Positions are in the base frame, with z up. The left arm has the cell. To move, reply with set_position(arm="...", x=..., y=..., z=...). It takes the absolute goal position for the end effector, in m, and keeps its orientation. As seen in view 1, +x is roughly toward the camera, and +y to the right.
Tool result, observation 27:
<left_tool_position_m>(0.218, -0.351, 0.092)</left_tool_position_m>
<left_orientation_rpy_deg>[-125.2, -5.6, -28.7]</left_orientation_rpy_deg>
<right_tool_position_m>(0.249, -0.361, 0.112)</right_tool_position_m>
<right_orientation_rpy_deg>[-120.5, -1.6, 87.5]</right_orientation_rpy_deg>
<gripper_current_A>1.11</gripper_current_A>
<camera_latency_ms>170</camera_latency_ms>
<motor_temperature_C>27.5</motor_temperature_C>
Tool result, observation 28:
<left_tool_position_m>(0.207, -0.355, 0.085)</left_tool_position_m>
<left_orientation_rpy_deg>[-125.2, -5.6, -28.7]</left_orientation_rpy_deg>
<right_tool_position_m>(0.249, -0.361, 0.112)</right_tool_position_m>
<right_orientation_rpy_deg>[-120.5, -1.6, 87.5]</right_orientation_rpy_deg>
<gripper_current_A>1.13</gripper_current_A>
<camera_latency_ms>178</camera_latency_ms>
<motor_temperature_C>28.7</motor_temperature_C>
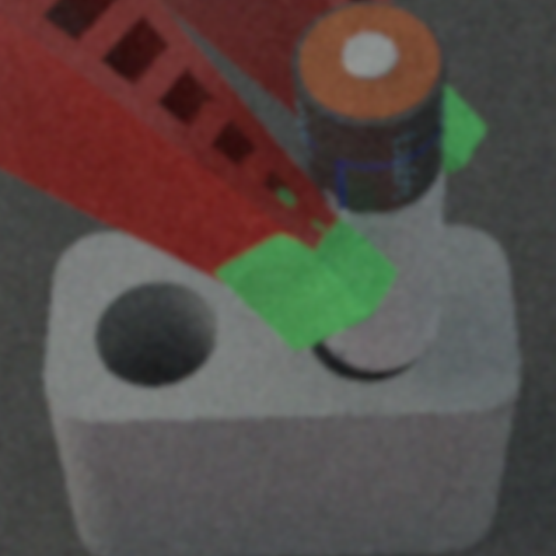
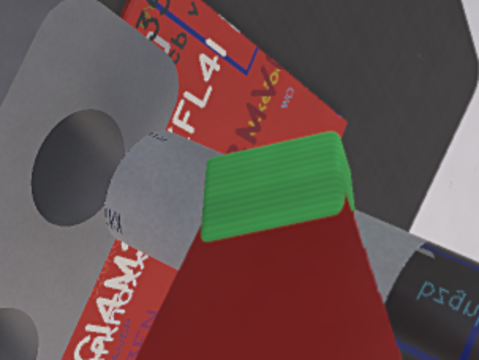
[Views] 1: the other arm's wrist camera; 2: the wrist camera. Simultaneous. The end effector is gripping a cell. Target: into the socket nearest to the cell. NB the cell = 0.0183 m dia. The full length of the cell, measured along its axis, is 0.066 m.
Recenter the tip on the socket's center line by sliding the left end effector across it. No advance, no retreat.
set_position(arm="left", x=0.203, y=-0.356, z=0.085)
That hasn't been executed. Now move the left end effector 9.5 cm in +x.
set_position(arm="left", x=0.302, y=-0.355, z=0.085)
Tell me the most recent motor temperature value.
28.7 C
